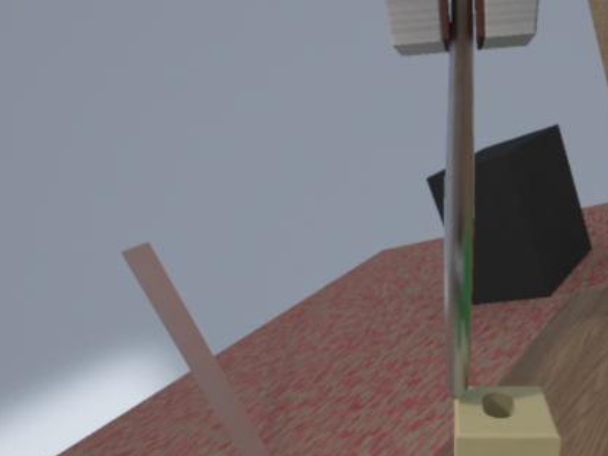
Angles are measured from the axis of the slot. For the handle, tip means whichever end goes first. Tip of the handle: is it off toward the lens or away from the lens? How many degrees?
Away from the lens, 12°
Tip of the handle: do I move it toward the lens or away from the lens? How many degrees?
Toward the lens, 12°
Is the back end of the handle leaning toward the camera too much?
Yes
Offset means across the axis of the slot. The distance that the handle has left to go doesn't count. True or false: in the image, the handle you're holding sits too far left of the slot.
True
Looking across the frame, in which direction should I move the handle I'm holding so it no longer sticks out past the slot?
To the right.
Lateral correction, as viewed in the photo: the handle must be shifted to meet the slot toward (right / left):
Right
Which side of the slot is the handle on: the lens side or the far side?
the far side
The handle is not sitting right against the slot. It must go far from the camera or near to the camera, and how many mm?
Near to the camera, by 1.6 mm.
